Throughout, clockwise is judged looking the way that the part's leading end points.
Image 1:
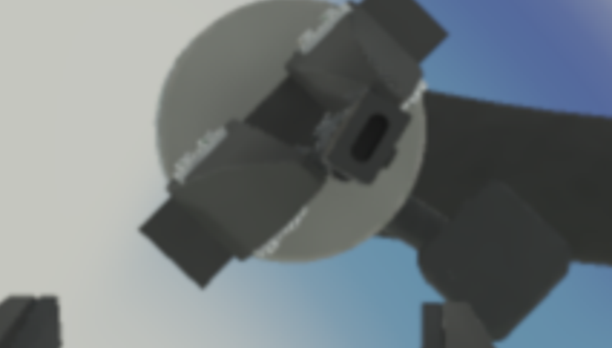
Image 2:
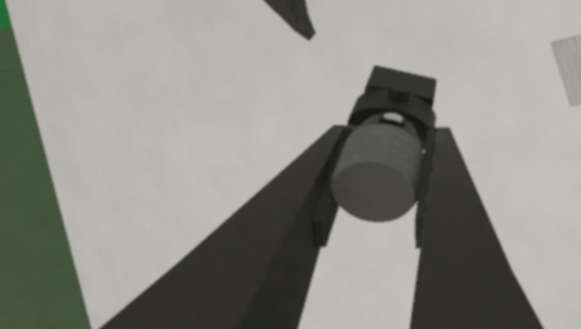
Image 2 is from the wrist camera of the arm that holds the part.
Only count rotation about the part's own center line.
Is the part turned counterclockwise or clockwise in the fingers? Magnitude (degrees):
clockwise, 13 deg
